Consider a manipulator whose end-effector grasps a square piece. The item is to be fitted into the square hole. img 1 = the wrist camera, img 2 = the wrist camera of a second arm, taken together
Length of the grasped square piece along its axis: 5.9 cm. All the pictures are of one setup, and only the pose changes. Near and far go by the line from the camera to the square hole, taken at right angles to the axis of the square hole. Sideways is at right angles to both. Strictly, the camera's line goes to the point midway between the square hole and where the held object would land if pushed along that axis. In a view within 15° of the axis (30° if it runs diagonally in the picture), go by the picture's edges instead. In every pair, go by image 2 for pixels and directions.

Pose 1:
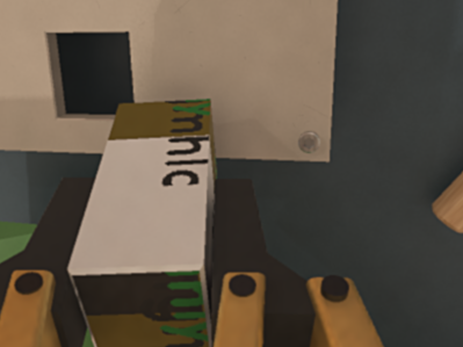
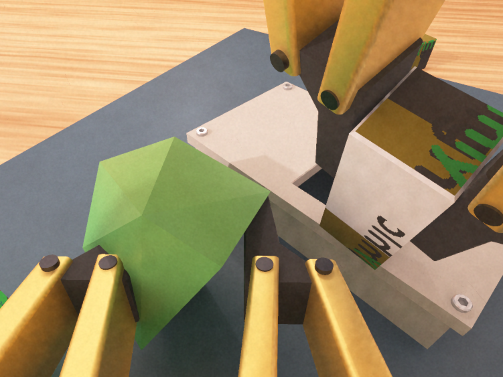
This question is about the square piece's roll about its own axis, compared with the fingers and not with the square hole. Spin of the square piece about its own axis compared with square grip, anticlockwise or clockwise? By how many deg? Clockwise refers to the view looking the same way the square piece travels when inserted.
4 degrees anticlockwise

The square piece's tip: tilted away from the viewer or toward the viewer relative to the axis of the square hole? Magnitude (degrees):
21 degrees away

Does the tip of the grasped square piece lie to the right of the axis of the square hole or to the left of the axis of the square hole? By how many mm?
17.0 mm right

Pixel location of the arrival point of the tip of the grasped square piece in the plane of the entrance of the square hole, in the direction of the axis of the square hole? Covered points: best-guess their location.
(361, 235)

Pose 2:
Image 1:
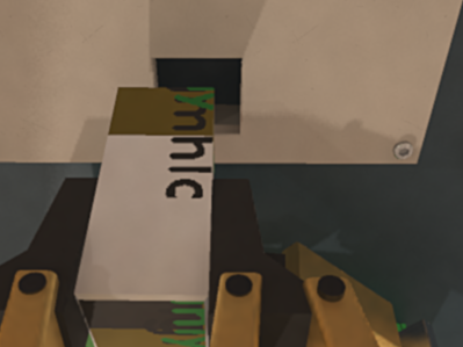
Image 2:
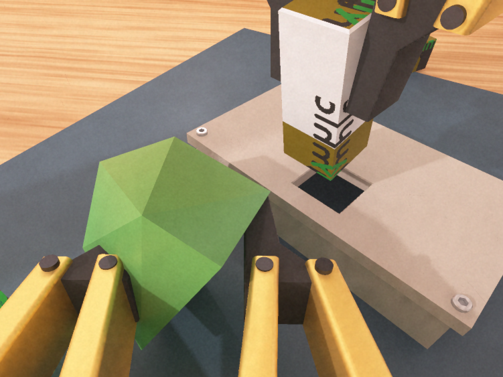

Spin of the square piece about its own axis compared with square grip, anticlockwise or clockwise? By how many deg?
0 degrees

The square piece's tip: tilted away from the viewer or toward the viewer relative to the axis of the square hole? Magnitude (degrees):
9 degrees away

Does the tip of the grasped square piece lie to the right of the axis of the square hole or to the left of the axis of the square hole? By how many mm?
6.2 mm left

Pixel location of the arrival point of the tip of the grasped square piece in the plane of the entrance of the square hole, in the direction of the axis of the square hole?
(319, 174)

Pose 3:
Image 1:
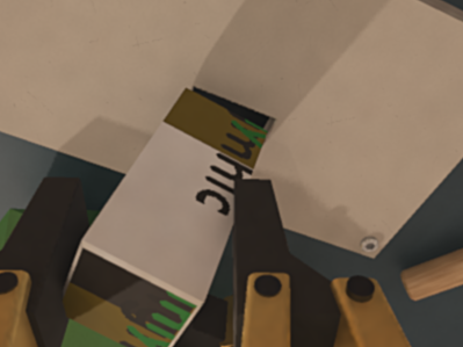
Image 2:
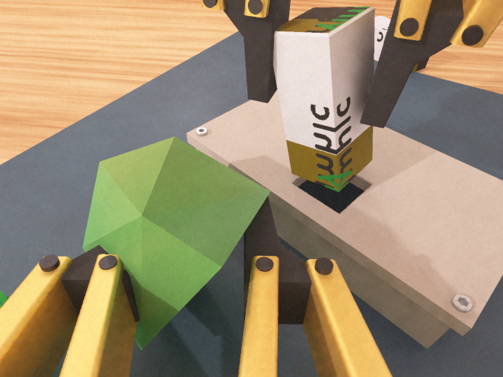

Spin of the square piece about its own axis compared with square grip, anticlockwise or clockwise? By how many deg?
23 degrees clockwise

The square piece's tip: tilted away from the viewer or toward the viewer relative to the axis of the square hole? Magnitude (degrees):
1 degree toward

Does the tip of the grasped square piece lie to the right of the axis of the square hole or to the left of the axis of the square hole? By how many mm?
1.9 mm left

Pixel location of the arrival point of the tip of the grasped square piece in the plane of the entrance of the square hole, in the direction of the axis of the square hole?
(328, 177)
